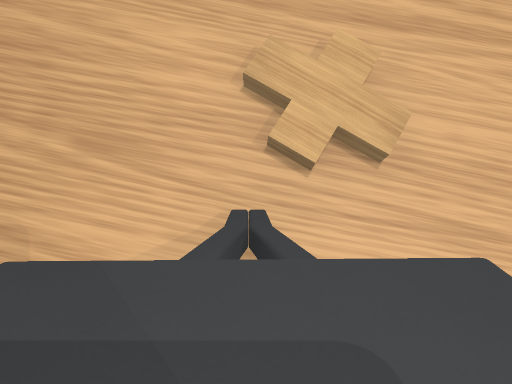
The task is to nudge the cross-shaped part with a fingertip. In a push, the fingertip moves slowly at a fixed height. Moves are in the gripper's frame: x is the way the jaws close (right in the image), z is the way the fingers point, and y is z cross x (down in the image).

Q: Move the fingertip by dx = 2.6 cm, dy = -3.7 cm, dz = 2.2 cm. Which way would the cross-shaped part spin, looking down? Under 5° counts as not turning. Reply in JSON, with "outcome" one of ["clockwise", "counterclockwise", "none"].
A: {"outcome": "none"}

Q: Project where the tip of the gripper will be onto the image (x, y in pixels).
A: (301, 133)
